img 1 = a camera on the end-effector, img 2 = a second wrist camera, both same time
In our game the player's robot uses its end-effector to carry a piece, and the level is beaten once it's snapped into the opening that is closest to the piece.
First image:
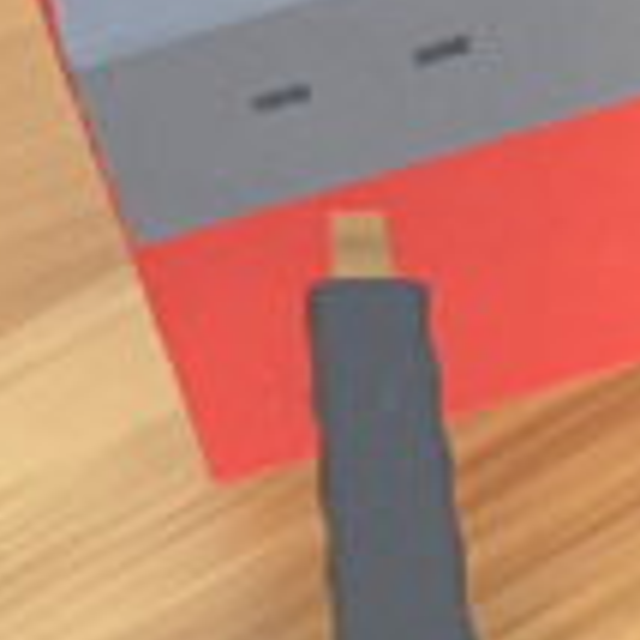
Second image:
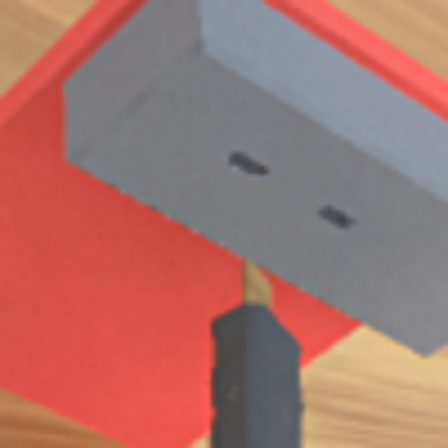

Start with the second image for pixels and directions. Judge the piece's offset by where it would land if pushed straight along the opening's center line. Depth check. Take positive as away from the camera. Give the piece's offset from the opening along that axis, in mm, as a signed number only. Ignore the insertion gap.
+4.1
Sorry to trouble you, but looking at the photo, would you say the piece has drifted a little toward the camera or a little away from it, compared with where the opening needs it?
away
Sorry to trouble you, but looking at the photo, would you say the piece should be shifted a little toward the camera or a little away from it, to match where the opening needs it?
toward
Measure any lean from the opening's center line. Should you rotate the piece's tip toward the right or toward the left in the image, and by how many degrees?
Toward the left, 4.2°
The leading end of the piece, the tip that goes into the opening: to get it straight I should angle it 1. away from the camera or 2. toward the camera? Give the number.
2
